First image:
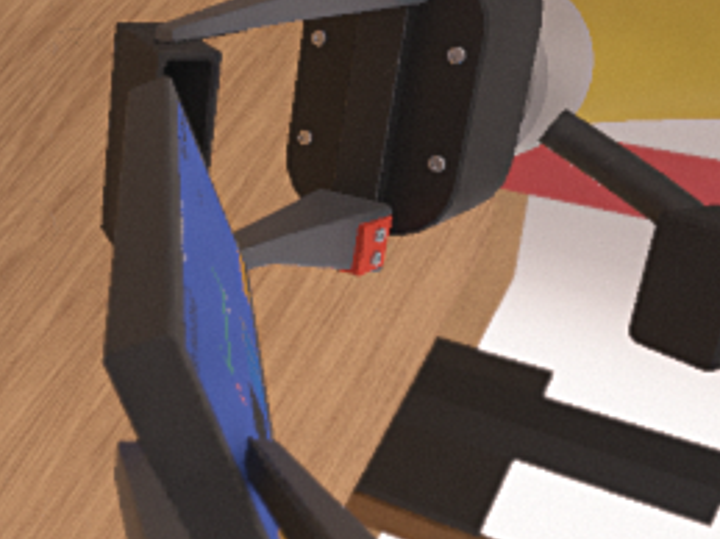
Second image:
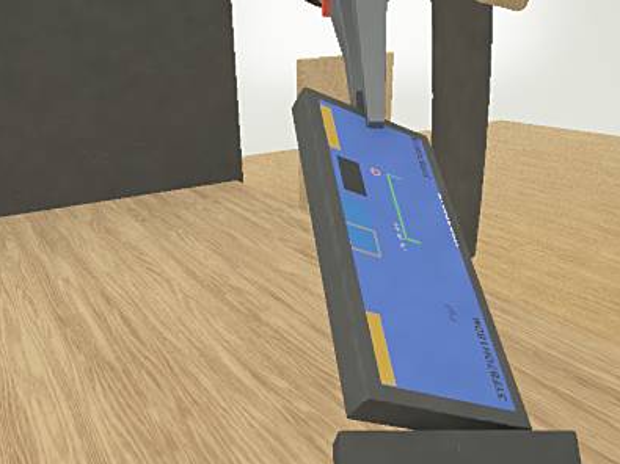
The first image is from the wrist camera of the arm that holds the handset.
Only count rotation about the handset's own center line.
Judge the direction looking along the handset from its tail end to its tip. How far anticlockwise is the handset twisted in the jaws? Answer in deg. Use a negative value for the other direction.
27

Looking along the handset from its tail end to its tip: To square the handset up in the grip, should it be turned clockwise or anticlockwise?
Clockwise

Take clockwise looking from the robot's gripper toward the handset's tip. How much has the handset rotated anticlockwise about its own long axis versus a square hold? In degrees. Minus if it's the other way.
27

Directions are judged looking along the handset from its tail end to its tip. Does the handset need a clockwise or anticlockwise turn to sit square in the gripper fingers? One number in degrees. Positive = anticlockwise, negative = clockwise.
-27

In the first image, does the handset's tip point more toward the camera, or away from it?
Away
